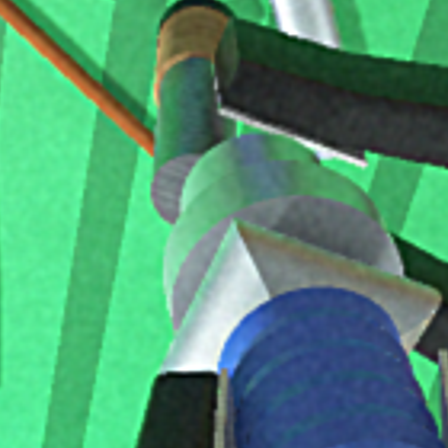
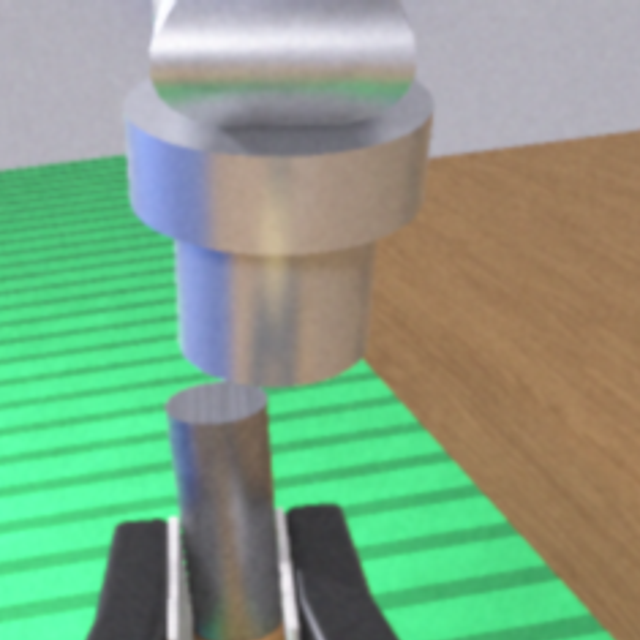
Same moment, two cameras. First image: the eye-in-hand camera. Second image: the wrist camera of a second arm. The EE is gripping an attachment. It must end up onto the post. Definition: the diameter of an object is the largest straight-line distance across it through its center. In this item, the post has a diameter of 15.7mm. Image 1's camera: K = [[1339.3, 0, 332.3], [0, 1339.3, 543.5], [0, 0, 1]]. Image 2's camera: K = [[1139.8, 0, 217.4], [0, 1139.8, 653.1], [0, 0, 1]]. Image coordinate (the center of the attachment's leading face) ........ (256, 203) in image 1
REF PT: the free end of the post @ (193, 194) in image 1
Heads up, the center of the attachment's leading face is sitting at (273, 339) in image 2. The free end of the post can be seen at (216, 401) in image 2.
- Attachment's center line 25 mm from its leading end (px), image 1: (282, 280)
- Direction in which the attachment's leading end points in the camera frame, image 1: [-0.20, -0.68, 0.71]
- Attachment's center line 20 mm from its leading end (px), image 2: (276, 196)
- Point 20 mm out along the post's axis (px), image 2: (202, 269)
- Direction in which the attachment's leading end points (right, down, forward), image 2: [0.02, 0.73, 0.69]
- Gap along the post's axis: 12 mm
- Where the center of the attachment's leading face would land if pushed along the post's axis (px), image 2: (279, 419)
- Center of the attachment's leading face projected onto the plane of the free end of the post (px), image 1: (255, 169)
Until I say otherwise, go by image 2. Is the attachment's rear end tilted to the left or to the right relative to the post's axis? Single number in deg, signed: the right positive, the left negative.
4.1
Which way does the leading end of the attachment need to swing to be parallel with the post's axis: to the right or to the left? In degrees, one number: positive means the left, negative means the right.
-4.1
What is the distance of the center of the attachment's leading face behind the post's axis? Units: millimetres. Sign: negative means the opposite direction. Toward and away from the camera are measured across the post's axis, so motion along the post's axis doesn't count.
-8
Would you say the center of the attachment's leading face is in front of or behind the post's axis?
In front
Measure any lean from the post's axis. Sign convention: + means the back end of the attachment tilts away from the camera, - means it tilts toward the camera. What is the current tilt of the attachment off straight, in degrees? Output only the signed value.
-7.6
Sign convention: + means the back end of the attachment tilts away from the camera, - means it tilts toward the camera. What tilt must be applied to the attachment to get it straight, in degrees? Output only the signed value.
+7.6
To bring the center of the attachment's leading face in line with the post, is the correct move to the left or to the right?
Left
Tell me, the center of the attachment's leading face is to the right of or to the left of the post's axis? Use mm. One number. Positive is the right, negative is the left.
9
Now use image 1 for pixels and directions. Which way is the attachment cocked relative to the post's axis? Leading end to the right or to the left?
Left
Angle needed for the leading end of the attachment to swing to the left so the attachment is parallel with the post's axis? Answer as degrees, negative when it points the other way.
-8.6
